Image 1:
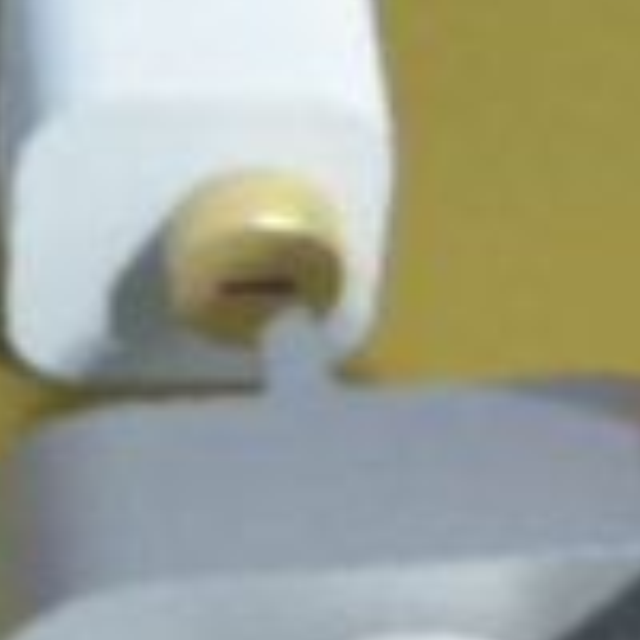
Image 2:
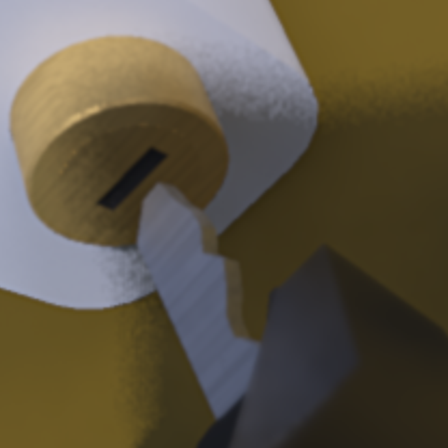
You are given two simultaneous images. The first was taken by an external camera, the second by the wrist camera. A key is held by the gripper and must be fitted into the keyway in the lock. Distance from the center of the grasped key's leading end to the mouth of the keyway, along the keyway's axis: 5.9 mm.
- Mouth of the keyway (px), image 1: (257, 287)
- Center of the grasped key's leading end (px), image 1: (294, 313)
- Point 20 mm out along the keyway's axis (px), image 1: (273, 407)
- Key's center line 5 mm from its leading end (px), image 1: (299, 347)
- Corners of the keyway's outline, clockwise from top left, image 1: (220, 280), (297, 278), (295, 294), (218, 295)
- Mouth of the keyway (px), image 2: (131, 179)
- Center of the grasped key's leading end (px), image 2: (159, 193)
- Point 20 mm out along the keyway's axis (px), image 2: (182, 332)
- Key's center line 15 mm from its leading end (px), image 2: (217, 314)
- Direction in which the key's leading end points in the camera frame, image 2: [-0.43, -0.79, 0.43]
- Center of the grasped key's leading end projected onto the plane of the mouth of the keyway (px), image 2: (144, 151)
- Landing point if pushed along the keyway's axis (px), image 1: (289, 278)

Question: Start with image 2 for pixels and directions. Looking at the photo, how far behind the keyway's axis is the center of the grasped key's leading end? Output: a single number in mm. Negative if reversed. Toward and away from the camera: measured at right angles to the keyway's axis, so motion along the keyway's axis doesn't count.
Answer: -3.3

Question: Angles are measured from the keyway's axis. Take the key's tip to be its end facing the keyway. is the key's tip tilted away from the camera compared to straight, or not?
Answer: no

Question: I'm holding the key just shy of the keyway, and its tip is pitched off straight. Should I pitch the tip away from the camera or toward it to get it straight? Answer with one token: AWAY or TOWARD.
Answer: AWAY

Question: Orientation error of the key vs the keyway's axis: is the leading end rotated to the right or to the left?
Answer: Left

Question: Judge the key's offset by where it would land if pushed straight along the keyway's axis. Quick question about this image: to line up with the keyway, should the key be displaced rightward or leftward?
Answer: It should be displaced leftward.

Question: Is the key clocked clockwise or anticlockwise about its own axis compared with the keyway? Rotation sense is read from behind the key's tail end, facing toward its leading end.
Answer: Anticlockwise
